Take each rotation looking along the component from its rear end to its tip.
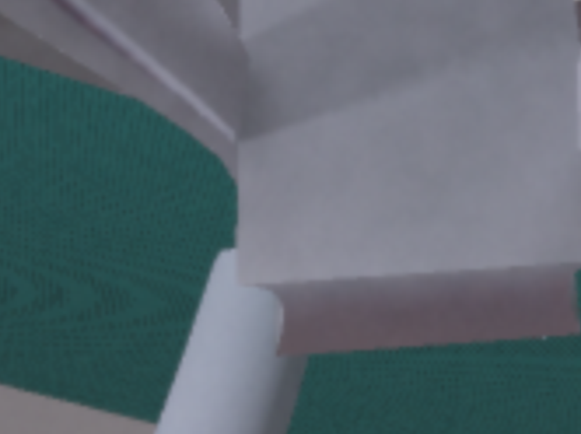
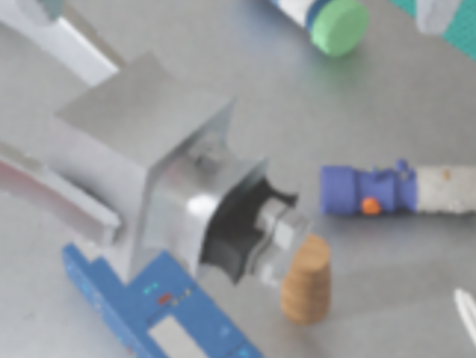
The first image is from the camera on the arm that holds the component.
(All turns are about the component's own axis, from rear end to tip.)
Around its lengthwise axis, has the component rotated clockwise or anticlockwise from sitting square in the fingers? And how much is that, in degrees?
anticlockwise, 5.5°
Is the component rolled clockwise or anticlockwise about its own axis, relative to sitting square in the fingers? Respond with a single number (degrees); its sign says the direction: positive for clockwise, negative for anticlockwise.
-5.5
